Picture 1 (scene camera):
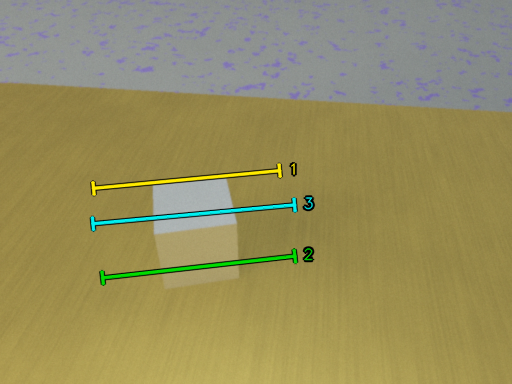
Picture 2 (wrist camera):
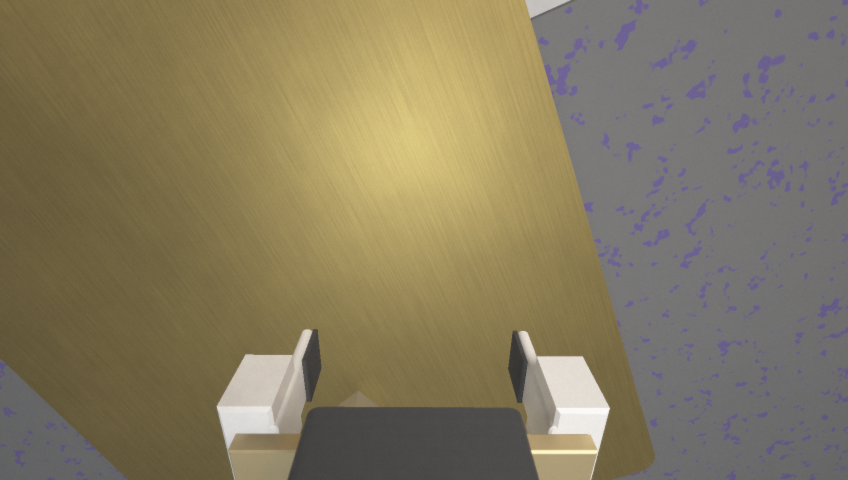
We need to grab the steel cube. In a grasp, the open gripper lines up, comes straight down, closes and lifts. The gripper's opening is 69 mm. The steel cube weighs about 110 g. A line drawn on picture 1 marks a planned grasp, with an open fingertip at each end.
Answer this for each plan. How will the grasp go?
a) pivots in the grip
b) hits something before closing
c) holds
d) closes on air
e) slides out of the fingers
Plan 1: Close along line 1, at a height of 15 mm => d
